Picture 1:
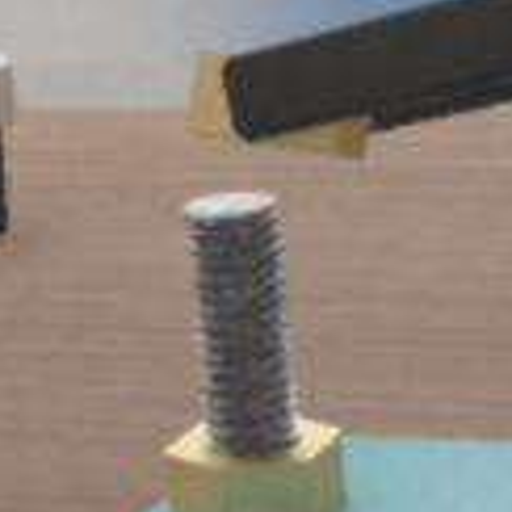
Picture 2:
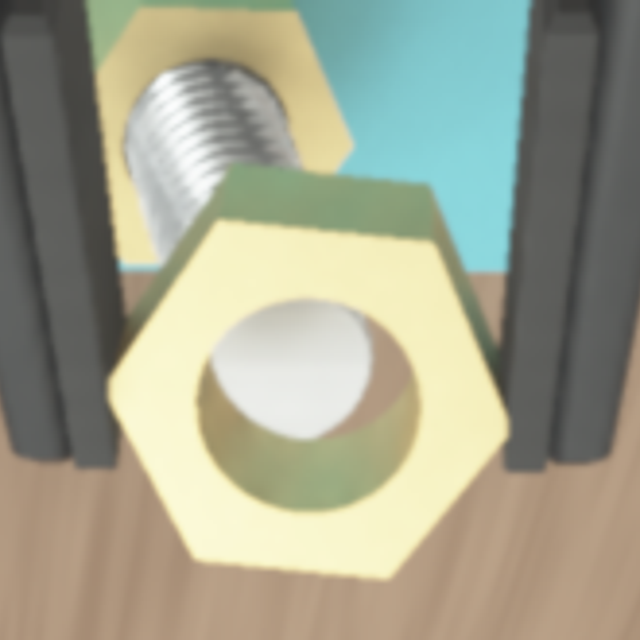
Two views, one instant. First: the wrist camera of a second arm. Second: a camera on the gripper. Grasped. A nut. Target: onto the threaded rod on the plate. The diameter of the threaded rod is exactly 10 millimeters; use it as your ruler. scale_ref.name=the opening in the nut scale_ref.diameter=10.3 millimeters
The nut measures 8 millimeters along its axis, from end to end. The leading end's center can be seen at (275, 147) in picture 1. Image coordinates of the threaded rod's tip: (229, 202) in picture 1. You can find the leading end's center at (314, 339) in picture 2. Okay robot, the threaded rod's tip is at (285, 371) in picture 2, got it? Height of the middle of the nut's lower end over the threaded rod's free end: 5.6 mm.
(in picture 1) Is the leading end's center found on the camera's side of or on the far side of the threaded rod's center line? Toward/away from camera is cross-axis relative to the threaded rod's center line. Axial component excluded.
Camera's side
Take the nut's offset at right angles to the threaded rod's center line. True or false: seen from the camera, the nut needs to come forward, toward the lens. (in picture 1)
False
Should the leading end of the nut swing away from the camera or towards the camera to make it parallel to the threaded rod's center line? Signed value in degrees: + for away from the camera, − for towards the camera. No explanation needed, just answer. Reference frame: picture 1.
+10
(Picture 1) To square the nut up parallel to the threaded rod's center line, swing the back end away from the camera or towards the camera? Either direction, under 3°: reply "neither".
Towards
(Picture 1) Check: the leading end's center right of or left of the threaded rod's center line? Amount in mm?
Right, 5 mm
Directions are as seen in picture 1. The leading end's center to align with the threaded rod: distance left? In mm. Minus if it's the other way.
+5
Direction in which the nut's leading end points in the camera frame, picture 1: [-0.15, 0.99, -0.02]
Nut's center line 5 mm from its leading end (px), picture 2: (310, 379)
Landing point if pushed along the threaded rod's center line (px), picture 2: (291, 278)
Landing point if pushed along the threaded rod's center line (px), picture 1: (280, 202)
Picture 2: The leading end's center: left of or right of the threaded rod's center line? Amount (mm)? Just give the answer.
Right, 2 mm
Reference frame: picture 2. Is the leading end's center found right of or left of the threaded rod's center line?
Right
